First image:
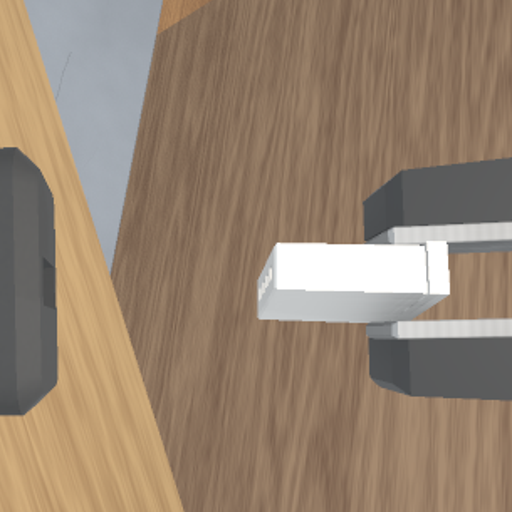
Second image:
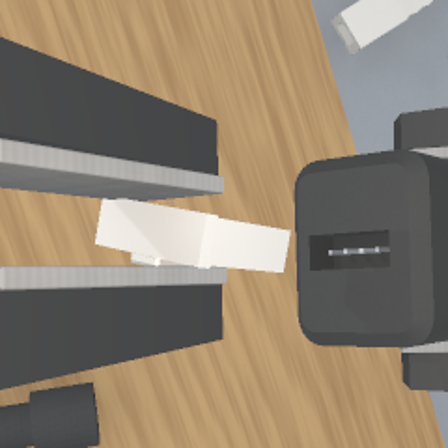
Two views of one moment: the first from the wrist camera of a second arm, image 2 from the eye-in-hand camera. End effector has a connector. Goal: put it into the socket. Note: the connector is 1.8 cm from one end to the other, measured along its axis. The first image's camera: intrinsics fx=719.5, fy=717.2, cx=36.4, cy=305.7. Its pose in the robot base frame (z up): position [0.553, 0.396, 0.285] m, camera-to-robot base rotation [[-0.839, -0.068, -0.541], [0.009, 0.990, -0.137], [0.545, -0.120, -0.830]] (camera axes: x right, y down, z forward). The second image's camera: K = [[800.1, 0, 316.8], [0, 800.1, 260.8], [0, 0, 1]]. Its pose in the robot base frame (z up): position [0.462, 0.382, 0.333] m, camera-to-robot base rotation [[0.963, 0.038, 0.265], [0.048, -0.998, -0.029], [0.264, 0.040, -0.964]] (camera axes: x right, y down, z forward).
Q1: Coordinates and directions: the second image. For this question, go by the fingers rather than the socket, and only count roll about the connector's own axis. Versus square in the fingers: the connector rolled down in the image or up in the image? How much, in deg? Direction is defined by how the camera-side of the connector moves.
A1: Down, 12°
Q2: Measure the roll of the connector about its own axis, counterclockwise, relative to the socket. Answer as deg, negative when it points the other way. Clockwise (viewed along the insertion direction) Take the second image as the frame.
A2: -12
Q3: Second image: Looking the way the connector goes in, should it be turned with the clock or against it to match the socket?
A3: Against it
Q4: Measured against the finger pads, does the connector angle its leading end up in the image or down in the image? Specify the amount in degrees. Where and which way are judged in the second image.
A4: Down, 3°
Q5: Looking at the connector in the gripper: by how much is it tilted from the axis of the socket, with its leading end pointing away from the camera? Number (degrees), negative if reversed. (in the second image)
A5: 3
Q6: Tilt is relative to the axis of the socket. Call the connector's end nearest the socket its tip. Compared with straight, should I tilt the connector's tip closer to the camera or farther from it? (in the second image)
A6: Closer to the camera.
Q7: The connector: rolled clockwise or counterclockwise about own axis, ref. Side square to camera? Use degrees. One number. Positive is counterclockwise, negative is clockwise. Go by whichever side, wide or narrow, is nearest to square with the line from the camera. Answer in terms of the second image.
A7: -3
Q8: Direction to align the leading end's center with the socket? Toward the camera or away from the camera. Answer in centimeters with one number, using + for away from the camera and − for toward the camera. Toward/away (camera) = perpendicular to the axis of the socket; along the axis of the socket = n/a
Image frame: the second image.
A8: 0.0
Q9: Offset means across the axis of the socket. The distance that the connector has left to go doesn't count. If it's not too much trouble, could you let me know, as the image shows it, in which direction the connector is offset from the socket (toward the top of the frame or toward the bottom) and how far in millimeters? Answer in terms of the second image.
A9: Toward the top of the frame, 1 mm
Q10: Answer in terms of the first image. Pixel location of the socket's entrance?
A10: [49, 285]
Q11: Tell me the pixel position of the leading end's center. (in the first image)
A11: [265, 283]
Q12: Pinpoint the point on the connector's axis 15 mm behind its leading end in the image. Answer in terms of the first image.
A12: [394, 287]
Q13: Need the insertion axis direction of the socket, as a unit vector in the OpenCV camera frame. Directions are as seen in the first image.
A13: [-0.99, 0.02, 0.12]
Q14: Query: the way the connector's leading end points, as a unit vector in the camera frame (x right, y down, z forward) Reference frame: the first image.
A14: [-0.98, -0.03, 0.17]
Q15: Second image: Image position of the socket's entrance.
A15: [348, 250]
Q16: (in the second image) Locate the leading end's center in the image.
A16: [242, 242]
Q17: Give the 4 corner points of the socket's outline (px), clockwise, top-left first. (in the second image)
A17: [309, 235], [388, 229], [390, 267], [310, 270]
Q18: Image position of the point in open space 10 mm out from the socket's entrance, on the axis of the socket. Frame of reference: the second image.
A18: [312, 249]
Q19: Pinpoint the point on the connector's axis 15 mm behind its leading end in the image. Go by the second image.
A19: [165, 232]
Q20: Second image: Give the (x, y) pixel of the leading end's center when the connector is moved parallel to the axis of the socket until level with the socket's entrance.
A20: [350, 246]
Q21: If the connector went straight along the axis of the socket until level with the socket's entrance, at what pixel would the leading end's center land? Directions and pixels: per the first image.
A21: [49, 289]
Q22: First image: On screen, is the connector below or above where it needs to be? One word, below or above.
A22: below
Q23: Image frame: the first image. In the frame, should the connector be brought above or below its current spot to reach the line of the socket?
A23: Above
